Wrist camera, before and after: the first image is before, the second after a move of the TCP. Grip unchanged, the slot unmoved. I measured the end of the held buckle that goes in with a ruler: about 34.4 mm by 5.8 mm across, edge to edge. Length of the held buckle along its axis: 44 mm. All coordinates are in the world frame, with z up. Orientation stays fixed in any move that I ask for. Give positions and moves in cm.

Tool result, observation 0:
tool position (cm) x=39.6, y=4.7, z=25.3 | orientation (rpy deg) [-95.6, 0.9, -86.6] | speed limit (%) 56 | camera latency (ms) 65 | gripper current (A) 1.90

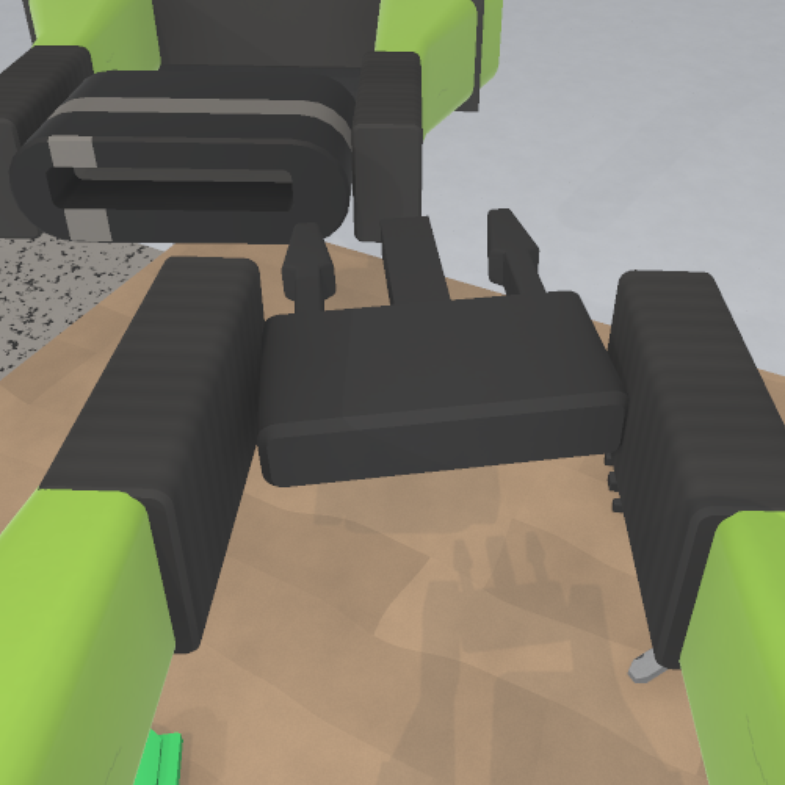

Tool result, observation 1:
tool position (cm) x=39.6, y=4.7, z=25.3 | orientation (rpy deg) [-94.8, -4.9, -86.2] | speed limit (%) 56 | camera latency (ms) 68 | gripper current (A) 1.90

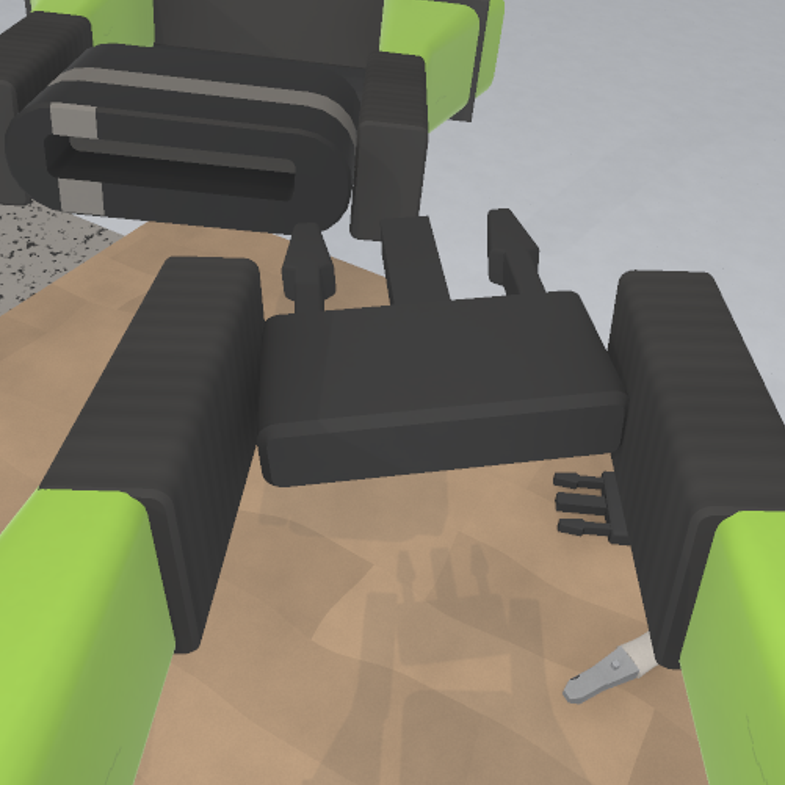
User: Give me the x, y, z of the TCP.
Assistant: x=39.6, y=4.7, z=25.3
